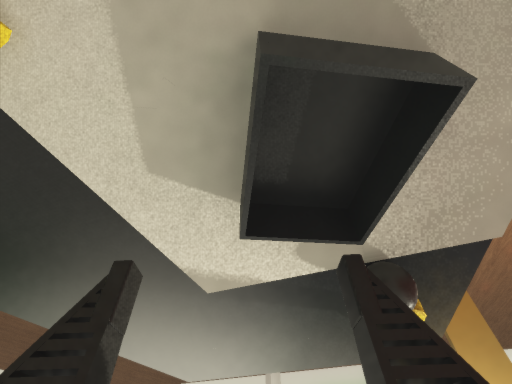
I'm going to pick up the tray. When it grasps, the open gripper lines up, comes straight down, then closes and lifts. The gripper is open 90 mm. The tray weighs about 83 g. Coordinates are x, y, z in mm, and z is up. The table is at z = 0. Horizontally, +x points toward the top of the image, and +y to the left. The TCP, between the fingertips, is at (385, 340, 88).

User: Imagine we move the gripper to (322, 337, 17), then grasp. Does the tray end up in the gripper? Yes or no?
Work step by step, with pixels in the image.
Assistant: Open fingertips: (193, 229) and (303, 226)
Their height above the table: 17 mm
Way in: a finger hits the tray at (318, 241).
Answer: No
